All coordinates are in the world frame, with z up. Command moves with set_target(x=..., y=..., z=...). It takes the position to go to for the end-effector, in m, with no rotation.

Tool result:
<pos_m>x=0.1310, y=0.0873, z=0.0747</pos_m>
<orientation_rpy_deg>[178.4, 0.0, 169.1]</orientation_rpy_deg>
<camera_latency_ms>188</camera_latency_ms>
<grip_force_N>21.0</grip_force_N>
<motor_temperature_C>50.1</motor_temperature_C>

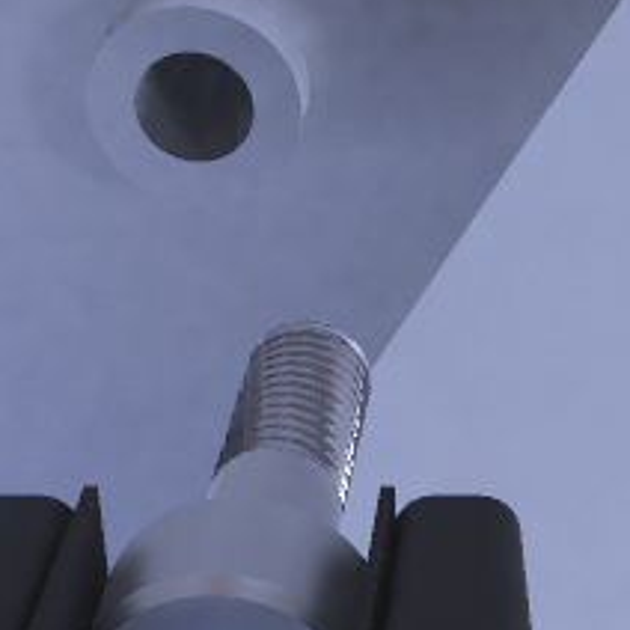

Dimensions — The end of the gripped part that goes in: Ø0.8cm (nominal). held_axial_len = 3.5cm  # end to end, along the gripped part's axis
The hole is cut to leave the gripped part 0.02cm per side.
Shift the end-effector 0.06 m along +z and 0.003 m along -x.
set_target(x=0.1280, y=0.0873, z=0.1347)

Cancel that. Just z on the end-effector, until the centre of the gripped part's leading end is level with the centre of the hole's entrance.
set_target(x=0.1310, y=0.0873, z=0.0509)

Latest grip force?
21.0 N
